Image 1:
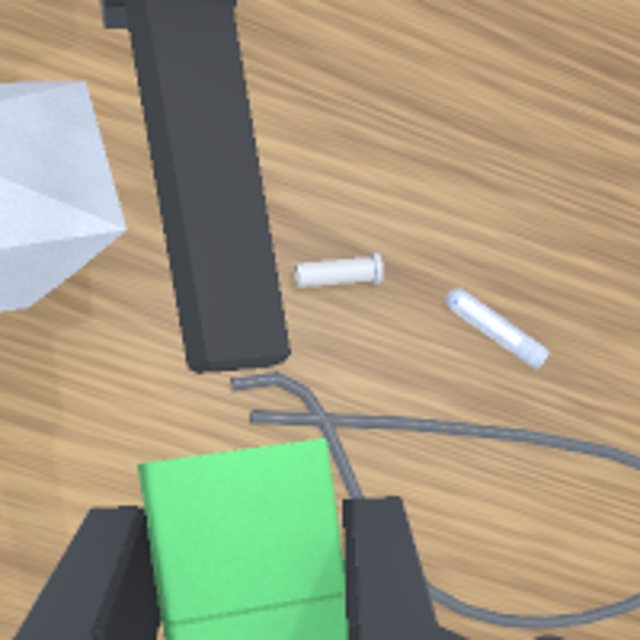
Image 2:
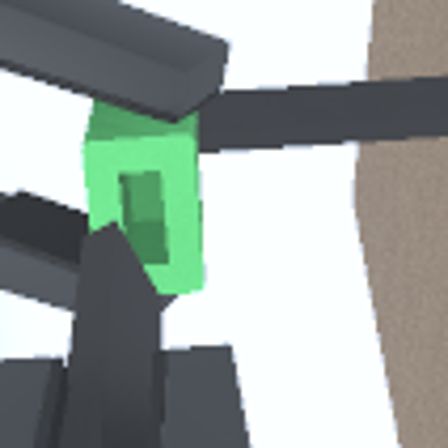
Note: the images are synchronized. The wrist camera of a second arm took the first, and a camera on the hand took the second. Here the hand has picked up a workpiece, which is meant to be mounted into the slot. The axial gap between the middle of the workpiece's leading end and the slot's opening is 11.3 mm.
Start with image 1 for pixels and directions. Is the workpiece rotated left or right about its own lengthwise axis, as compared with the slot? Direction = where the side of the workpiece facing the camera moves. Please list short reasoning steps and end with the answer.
Across its leading end, its midline runs from (204, 371) to (276, 365)
Matched to the slot, that would run from (198, 374) to (283, 362)
So it's rolled about 24° right
Final answer: right
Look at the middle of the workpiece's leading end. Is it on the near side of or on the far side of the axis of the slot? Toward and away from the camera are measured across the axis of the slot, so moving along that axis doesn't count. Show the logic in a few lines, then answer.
Image 1: leading end at (241, 368), slot at (229, 451)
Image 2: leading end at (123, 265), slot at (144, 219)
Let g be the gap along the axis, d the offset away from image 1's camera, and s the offset to the right in image 1
s ≈ 3.4 mm
In image 1 it looks 11.3 mm out along the axis: 1.0 g = 11.3
In image 2 it looks -2.5 mm across the axis (right is positive): 1.0 d + 0.03 s = -2.5
Solving: g = 11.3 mm, d = -2.6 mm
Final answer: near side
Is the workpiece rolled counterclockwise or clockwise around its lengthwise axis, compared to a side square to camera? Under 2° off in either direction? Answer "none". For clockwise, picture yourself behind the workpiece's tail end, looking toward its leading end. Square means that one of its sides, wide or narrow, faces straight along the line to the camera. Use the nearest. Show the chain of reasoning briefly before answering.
Across its leading end, its midline runs from (204, 371) to (276, 365)
Square to the camera, that would run from (198, 375) to (283, 361)
So it's rolled about 34° counterclockwise
Final answer: counterclockwise
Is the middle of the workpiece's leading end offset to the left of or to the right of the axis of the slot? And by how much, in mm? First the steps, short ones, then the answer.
Leading end at (241, 368), slot at (229, 451)
Gap along the axis ≈ 11.3 mm
Pushed straight in, it lands at (252, 448)
Its miss has a component of 23.9 px right
Scale that way ≈ 6.98 px/mm
Offset = 23.9 / 6.98 = 3.4 mm
Final answer: right, 3.4 mm
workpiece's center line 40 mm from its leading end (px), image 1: (192, 80)
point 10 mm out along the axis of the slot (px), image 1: (218, 382)
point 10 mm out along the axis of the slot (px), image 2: (141, 242)
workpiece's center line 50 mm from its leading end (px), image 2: (116, 415)
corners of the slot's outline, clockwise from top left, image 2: (118, 173), (161, 170), (169, 263), (127, 266)
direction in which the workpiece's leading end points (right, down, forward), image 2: [0.00, -0.46, 0.89]
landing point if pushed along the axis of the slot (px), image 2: (126, 239)
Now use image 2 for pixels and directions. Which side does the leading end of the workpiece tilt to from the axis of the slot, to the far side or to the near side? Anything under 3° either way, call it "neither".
neither
